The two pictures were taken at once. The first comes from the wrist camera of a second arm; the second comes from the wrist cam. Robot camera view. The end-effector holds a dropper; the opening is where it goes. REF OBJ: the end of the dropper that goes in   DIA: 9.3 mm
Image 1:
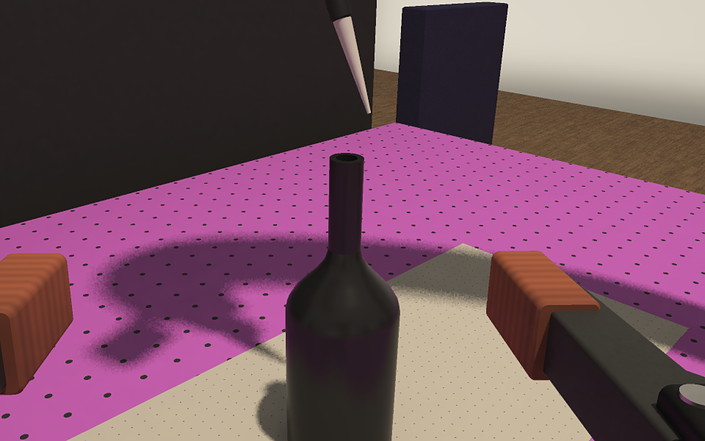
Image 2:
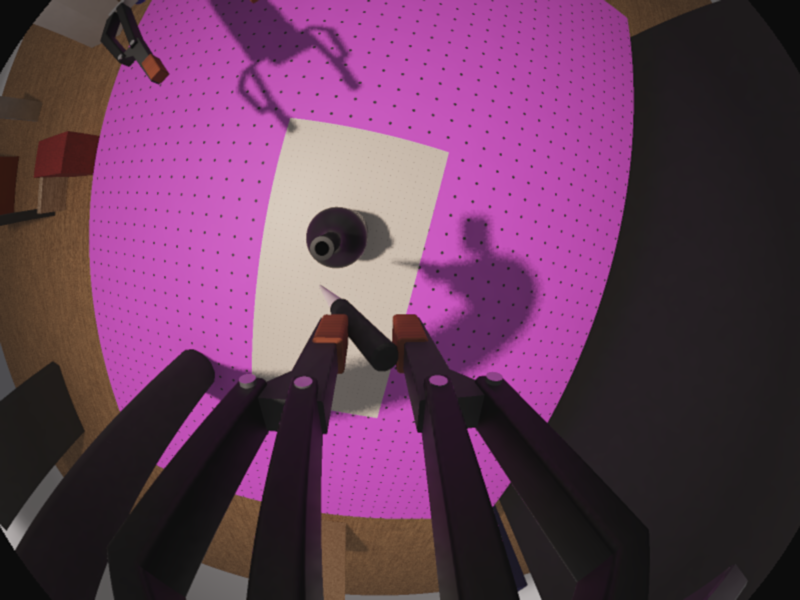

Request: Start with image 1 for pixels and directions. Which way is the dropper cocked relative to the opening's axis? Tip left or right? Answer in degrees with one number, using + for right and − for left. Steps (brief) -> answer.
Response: Tip at (369, 113)
50 mm back along its center line: (340, 14)
If it were straight, that would be at (373, 9)
The difference has a component of 32.8 px left
At about 2.07 px/mm, that's 32.8 / 2.07 = 15.8 mm
Its back end leans asin(15.8 / 50) = 18° that way, so its tip points right
Answer: 18

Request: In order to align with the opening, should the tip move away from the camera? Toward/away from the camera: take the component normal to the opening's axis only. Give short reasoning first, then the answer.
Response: Tip at (369, 113), opening at (346, 157)
Gap along the axis ≈ 17.8 mm
Pushed straight in, it lands at (367, 147)
Its miss has a component of 11.5 px away from the camera
Scale that way ≈ 0.58 px/mm
Offset = 11.5 / 0.58 = 19.8 mm
Answer: No

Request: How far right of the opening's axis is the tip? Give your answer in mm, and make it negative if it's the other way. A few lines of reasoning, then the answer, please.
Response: Tip at (369, 113), opening at (346, 157)
Gap along the axis ≈ 17.8 mm
Pushed straight in, it lands at (367, 147)
Its miss has a component of 20.6 px right
Scale that way ≈ 1.99 px/mm
Offset = 20.6 / 1.99 = 10.4 mm
Answer: 10.4

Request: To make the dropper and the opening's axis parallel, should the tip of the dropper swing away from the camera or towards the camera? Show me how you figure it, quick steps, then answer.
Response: If it were straight, the dropper would be seen about 77° from end-on
It's seen about 88° from end-on
Its back end leans 88 - 77 = 11° away from the camera, so its tip points towards the camera
Answer: Away
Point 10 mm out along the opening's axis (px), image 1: (347, 138)
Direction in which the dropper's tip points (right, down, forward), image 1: [0.29, 0.94, 0.18]
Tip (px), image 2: (320, 285)
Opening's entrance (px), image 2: (321, 248)
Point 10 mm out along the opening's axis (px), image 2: (319, 250)
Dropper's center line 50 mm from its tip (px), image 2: (341, 309)
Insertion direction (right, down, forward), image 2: [-0.10, -0.30, 0.95]
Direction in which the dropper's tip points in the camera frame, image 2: [-0.46, -0.28, 0.84]
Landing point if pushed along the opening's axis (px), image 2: (324, 279)

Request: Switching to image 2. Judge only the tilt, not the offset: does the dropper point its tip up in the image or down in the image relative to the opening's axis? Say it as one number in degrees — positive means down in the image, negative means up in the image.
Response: -1
